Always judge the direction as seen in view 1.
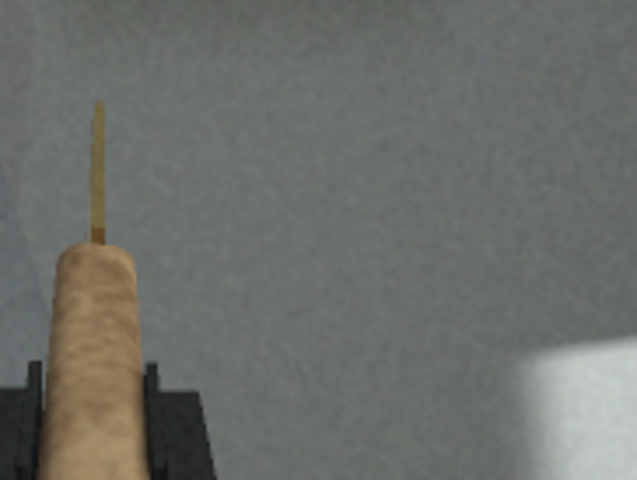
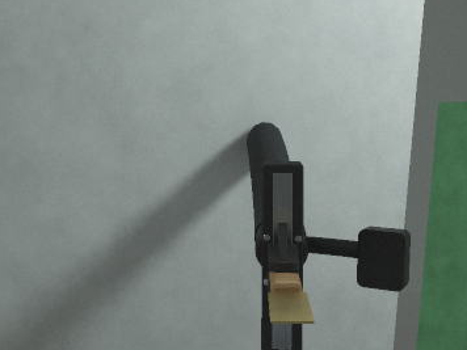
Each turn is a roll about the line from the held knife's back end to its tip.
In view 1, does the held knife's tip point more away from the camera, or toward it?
away
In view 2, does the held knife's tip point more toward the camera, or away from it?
toward
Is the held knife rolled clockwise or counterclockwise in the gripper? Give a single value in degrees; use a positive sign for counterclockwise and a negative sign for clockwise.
-3
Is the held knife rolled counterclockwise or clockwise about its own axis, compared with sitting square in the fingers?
clockwise
